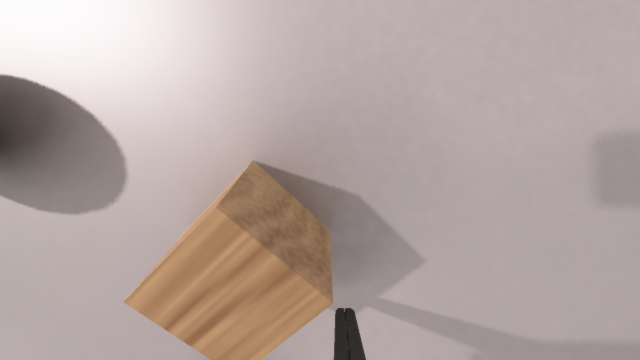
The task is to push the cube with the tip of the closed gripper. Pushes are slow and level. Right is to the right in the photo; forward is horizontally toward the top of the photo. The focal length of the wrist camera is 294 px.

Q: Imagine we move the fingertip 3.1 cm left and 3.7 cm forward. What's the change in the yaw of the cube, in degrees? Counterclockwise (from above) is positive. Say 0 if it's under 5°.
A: 19

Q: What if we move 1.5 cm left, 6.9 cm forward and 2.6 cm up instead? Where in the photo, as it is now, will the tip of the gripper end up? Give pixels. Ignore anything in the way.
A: [303, 179]
